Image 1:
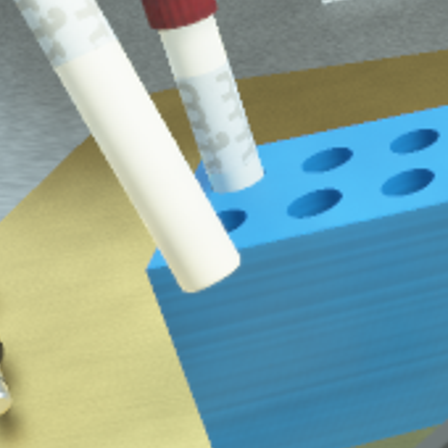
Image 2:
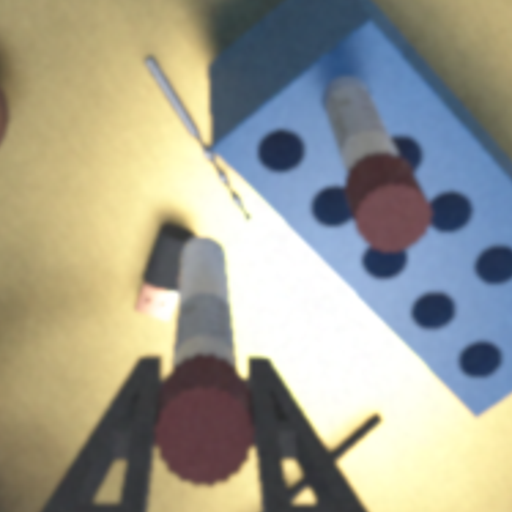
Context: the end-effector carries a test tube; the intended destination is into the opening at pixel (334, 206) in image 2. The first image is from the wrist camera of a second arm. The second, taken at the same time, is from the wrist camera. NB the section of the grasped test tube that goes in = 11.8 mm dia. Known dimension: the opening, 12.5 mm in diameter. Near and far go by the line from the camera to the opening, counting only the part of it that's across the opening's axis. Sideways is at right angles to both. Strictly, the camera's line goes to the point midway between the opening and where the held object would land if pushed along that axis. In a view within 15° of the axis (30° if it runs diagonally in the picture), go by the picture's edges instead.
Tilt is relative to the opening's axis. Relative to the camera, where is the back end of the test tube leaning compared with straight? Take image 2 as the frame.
Toward the camera
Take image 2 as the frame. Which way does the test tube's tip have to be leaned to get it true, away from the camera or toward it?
Toward
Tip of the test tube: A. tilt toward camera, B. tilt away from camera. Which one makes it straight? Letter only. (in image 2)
A
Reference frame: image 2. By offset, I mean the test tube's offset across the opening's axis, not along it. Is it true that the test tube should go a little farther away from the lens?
No
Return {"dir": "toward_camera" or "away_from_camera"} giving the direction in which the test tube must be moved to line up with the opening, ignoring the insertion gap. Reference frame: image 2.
{"dir": "toward_camera"}
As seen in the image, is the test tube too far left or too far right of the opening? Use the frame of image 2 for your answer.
Too far left
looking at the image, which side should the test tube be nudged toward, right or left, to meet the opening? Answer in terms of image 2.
right
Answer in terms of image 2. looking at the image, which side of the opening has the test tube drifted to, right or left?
left
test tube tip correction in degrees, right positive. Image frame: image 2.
2
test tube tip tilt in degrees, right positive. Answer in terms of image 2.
-2
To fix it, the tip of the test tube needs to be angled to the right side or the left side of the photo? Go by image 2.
It needs to be angled to the right side.
